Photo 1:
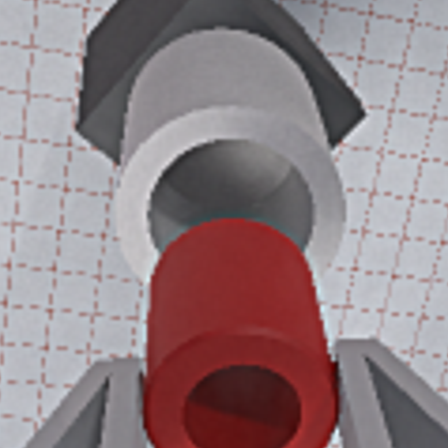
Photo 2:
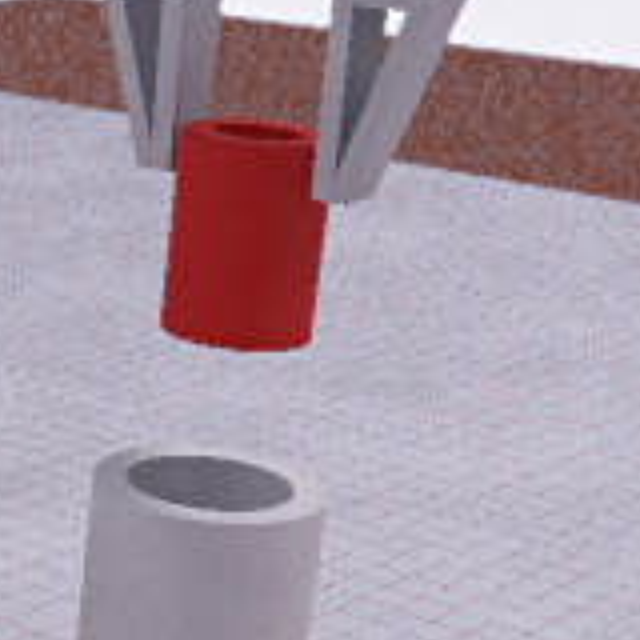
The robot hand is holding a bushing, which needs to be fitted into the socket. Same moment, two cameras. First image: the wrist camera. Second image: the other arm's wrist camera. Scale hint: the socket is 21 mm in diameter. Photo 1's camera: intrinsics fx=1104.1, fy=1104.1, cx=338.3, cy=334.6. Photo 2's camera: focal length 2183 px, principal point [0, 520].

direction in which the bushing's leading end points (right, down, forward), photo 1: [-0.12, -0.50, 0.86]
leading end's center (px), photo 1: [232, 294]
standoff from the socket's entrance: 19.3 mm
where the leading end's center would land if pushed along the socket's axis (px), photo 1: [226, 223]
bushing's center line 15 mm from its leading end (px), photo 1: [238, 364]
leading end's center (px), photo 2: [235, 331]
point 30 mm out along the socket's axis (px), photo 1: [242, 336]
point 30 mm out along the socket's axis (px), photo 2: [237, 244]
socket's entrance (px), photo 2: [210, 482]
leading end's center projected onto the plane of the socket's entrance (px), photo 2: [217, 482]
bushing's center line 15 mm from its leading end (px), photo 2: [249, 208]
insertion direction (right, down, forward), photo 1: [-0.12, -0.50, 0.86]
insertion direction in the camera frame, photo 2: [-0.08, 0.94, 0.34]
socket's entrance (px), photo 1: [231, 218]
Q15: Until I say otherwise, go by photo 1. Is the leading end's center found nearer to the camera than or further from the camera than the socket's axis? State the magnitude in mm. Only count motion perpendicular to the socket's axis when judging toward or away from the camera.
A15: 0.7 mm further
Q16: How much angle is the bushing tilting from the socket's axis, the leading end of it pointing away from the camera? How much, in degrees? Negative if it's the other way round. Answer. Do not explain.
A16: 0
